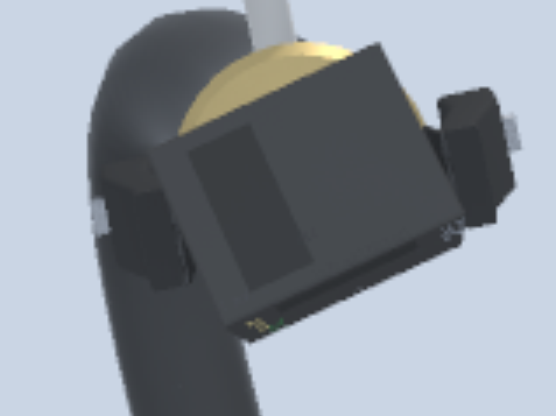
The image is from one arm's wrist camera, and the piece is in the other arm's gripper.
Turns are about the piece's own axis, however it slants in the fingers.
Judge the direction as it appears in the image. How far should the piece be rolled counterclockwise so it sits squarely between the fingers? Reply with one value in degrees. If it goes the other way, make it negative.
-13.4
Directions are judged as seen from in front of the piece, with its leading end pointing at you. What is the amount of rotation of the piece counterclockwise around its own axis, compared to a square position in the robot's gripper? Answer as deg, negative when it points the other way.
13.4
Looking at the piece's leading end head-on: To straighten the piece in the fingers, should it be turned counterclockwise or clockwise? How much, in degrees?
13.4° clockwise
